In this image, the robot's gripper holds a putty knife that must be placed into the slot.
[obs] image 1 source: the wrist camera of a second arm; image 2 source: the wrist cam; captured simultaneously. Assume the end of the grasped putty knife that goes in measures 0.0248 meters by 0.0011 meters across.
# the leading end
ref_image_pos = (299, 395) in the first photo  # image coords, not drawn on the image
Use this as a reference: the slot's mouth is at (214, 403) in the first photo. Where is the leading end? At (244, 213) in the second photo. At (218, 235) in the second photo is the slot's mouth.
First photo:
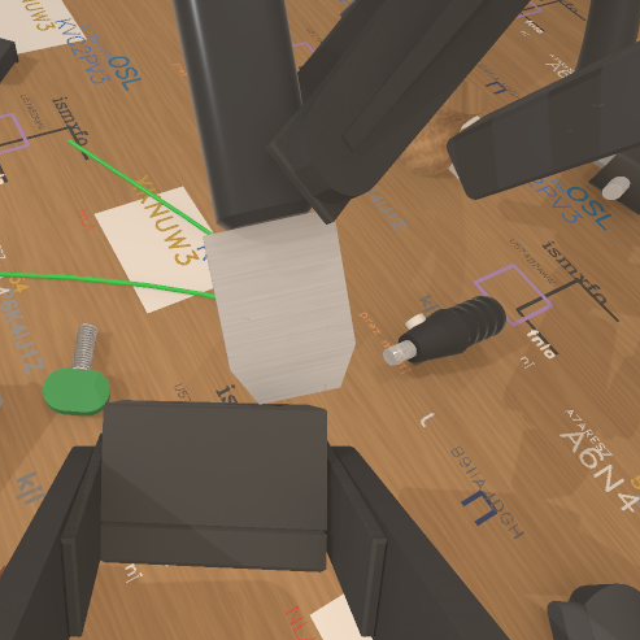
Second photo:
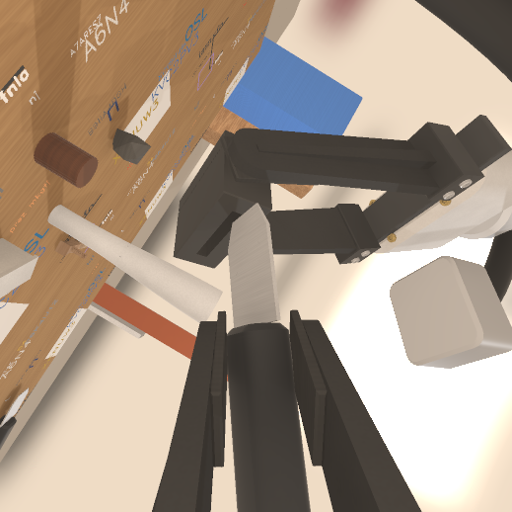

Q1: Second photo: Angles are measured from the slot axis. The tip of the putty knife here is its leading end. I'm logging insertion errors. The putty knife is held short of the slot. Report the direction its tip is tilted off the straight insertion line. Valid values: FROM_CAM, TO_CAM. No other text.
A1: TO_CAM
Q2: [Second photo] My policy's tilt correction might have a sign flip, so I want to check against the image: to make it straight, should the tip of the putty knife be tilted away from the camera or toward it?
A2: The tip should be tilted away from the camera.
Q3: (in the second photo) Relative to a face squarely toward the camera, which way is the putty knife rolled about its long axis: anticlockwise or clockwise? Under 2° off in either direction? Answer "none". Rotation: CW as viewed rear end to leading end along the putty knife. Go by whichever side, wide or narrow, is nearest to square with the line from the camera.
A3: Clockwise
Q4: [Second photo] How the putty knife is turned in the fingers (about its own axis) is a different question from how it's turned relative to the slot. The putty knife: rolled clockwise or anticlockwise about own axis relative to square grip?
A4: Clockwise
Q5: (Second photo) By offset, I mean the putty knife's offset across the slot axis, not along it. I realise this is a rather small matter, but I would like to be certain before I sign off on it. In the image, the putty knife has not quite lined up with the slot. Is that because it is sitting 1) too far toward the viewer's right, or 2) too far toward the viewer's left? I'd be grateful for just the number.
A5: 1
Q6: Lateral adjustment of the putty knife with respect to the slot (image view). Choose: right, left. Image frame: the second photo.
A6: Left
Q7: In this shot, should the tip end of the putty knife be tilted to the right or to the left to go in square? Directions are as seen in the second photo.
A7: It should be tilted to the right.
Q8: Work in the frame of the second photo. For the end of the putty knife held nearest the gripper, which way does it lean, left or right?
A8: right
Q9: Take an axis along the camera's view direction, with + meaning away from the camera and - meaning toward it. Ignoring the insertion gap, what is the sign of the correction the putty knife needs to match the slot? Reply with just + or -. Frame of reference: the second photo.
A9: +
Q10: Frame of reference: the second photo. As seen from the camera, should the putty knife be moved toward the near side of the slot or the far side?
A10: far
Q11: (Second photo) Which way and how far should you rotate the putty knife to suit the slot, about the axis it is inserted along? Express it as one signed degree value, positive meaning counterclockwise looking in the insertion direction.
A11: -3°
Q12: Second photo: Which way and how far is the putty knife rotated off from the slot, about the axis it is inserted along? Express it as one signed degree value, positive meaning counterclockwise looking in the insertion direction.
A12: +3°
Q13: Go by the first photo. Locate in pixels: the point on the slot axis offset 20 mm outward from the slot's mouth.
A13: (215, 304)
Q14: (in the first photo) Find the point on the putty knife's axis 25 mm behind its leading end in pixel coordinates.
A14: (276, 270)
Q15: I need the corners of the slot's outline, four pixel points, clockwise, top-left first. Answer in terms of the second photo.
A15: (232, 211), (243, 215), (206, 256), (196, 253)
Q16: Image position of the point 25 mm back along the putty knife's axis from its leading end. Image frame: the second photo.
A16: (252, 294)
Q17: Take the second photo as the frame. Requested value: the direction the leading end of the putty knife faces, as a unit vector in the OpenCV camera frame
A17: [-0.08, -0.95, 0.31]
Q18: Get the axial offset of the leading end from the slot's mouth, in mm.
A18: 2
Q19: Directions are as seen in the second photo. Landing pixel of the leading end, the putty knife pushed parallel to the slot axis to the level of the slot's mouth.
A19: (244, 208)
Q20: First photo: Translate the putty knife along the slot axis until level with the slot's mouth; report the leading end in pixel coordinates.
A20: (299, 406)
